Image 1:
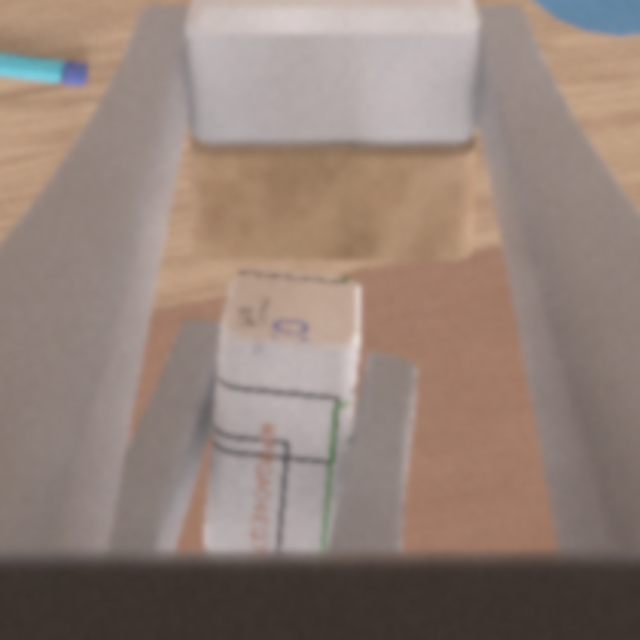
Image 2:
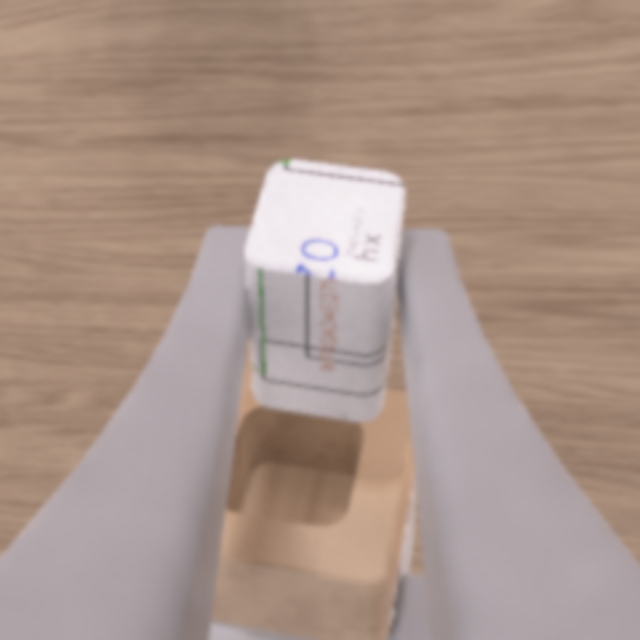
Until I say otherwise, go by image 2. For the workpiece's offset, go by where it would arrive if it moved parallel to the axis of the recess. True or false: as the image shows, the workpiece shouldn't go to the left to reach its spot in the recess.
False
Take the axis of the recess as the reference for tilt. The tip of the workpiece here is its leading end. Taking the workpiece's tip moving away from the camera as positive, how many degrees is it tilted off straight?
10.8°
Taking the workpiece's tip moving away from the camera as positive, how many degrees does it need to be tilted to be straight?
-10.8°
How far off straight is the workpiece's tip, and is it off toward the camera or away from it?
10.8°, away from the camera
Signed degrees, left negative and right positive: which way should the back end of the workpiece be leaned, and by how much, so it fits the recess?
-1.9°
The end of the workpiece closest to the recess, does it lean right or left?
It leans left.
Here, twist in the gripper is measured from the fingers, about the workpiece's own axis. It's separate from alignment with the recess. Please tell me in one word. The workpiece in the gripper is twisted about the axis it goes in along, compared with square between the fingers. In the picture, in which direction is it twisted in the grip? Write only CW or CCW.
CW
